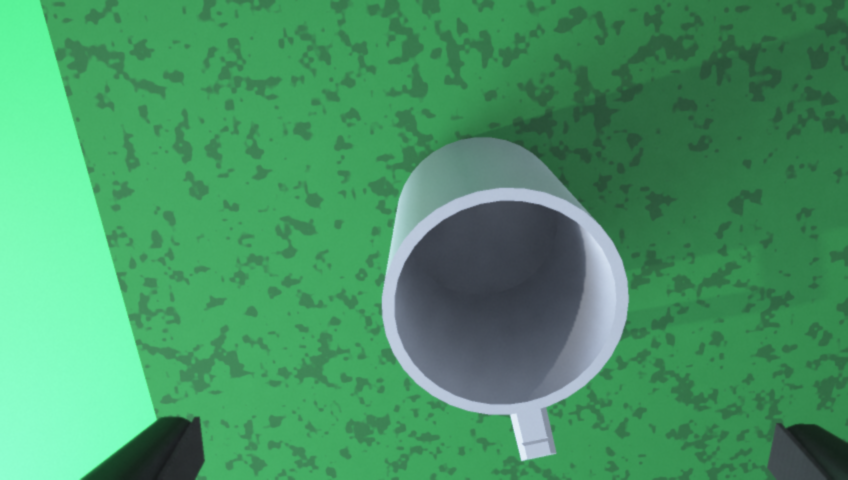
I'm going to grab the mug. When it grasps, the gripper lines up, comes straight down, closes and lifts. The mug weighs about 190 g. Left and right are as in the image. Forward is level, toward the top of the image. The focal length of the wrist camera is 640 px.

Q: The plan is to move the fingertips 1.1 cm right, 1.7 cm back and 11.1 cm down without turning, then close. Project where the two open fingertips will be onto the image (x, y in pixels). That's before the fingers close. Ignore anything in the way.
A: (353, 281) and (622, 284)

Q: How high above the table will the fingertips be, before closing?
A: 6.2 cm

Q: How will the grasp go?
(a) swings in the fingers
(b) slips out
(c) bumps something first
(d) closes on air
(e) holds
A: e

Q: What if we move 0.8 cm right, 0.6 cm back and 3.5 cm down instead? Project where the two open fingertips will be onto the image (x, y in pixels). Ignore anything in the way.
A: (298, 364) and (720, 369)
